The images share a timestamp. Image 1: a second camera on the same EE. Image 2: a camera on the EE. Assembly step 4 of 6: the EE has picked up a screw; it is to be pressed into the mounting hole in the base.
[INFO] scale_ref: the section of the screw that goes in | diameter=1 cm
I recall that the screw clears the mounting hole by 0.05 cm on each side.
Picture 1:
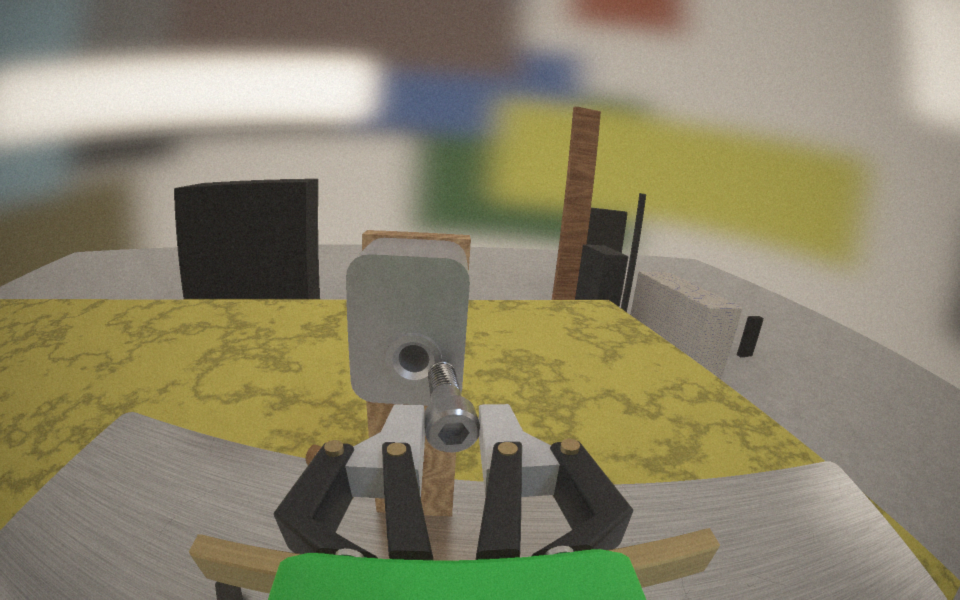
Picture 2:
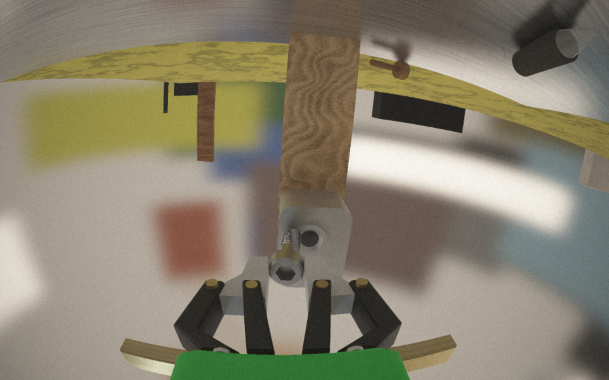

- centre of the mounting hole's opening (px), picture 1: (413, 361)
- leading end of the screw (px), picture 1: (441, 373)
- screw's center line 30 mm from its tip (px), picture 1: (451, 424)
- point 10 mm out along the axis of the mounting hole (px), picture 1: (410, 375)
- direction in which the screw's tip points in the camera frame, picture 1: [-0.18, -0.33, 0.93]
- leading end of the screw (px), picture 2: (292, 235)
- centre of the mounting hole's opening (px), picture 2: (309, 240)
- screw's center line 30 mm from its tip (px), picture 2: (286, 267)
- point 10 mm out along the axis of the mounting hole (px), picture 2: (311, 250)
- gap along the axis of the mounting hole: 0.0013 m
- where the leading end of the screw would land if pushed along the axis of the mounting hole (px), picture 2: (292, 234)
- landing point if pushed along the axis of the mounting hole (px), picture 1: (441, 371)
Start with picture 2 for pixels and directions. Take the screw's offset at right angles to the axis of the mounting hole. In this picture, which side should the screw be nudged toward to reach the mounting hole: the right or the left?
It should be nudged toward the right.
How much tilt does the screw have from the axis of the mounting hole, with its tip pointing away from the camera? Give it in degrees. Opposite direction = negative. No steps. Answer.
+1
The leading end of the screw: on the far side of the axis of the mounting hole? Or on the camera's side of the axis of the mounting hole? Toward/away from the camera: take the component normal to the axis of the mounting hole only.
camera's side
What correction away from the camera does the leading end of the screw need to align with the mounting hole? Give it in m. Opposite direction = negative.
+0.0051
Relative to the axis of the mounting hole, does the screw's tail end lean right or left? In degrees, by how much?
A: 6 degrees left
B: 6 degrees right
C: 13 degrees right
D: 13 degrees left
A
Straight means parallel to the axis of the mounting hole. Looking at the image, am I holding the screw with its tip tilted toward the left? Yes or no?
No
